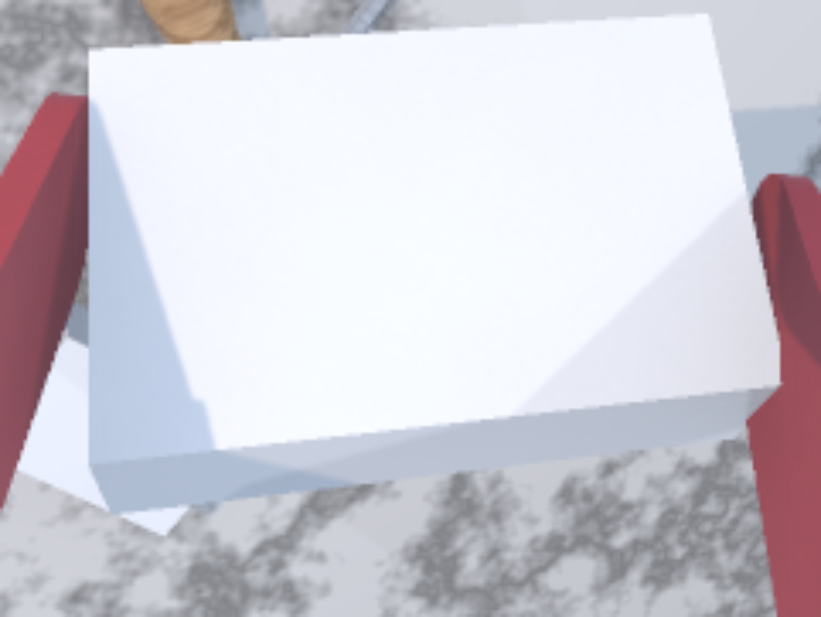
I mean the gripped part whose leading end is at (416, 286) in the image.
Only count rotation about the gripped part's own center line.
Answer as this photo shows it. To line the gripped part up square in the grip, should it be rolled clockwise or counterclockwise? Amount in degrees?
clockwise, 12 degrees
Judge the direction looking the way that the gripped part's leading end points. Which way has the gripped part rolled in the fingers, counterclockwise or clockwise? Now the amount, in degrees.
counterclockwise, 12 degrees
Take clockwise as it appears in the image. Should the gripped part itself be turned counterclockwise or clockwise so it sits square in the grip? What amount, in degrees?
clockwise, 12 degrees
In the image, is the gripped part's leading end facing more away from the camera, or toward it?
away
